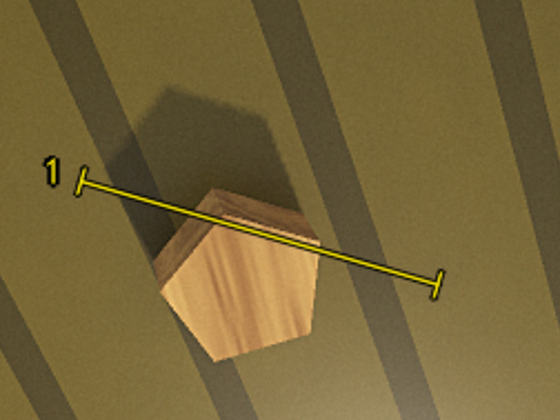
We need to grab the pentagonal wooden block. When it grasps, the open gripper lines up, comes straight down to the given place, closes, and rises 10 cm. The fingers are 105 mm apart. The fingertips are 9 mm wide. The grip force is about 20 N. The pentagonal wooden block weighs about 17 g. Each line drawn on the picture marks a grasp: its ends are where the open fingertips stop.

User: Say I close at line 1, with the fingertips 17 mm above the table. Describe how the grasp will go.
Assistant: It's held firmly, and lifts cleanly.
